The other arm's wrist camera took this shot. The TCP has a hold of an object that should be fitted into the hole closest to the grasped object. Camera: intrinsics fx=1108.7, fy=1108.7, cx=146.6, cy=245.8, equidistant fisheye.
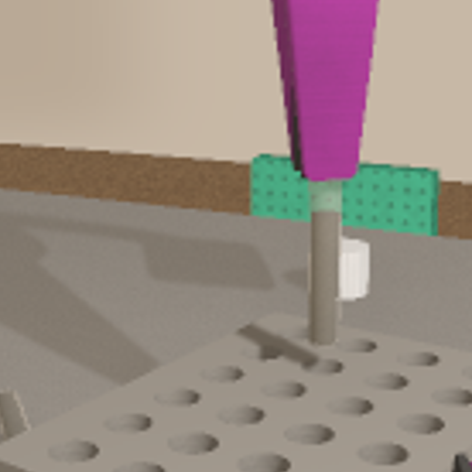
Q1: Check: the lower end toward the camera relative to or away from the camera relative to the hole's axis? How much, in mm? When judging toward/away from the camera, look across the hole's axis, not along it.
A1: Unclear from this view: somewhere between 10.0 mm toward and 3.0 mm away. A closer look or another angle would help.

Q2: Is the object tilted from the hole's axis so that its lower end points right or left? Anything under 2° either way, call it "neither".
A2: neither
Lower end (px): (322, 343)
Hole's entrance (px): (322, 366)
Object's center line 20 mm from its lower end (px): (324, 280)
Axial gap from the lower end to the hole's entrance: 7.5 mm
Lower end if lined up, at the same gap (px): (322, 343)
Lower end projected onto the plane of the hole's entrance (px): (322, 366)
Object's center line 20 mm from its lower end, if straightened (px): (324, 280)
